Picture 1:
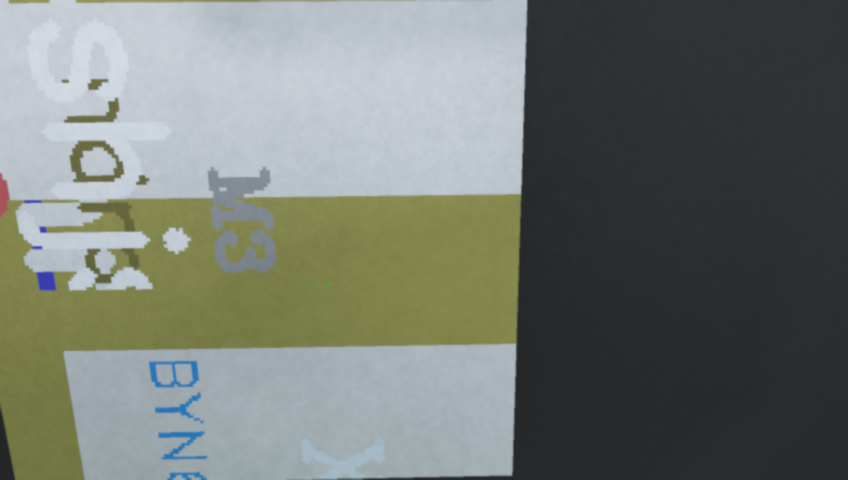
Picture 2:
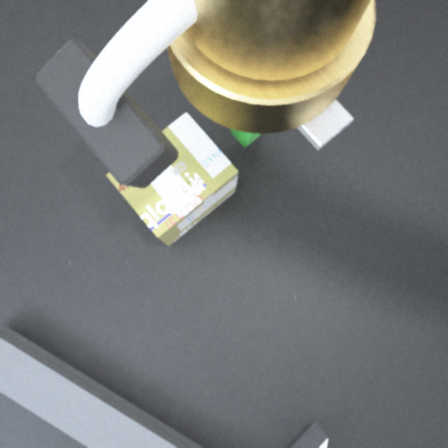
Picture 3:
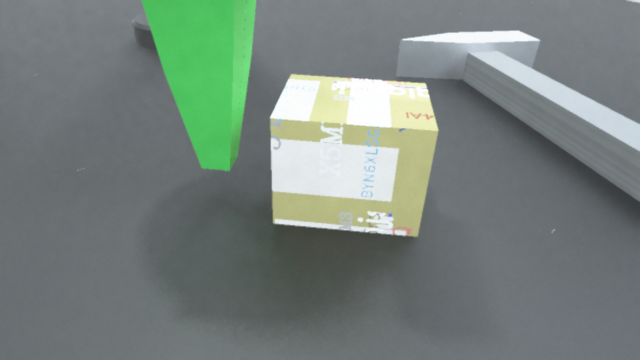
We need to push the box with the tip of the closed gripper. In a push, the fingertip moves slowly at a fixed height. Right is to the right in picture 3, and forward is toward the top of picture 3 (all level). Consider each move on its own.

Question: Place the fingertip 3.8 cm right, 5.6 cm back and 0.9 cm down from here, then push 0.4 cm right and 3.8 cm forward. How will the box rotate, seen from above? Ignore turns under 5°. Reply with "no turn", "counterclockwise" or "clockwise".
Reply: clockwise

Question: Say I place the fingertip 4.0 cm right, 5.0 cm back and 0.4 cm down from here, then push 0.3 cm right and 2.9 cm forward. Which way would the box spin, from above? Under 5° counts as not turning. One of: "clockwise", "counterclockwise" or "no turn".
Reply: clockwise

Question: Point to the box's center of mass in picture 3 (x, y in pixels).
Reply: [351, 151]

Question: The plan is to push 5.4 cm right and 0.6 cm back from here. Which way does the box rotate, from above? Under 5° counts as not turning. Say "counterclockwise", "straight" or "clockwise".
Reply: straight

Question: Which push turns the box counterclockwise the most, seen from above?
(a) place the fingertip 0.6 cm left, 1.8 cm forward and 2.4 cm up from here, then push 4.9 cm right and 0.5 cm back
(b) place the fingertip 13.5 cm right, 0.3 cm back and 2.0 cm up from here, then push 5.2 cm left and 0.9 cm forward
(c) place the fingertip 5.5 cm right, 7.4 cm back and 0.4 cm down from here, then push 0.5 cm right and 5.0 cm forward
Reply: (b)

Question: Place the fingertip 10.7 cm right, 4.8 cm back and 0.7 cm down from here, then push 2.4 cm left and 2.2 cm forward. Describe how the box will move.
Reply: It slides along with almost no turn.
